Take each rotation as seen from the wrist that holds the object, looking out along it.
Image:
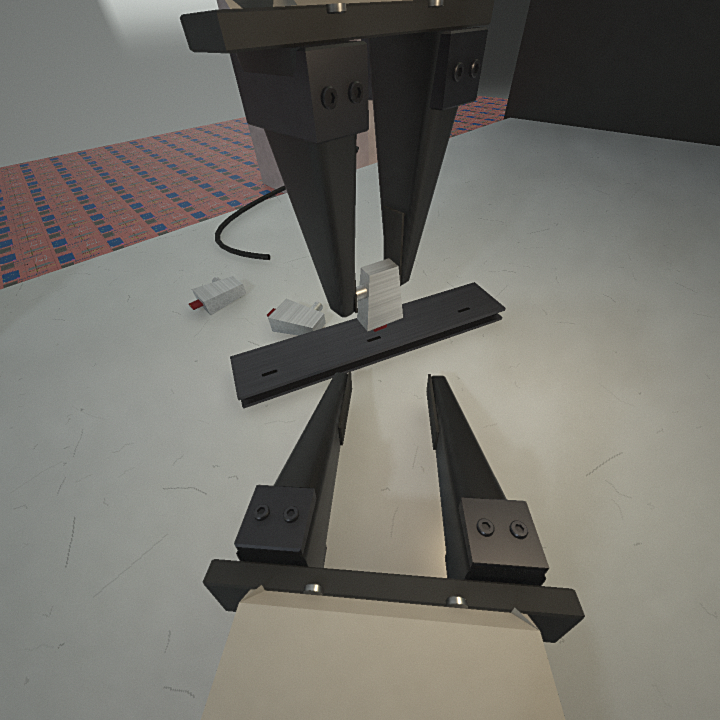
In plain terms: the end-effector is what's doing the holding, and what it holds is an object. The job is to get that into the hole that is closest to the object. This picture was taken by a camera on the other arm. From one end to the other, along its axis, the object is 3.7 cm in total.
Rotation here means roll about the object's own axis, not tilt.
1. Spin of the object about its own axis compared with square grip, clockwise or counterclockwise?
clockwise
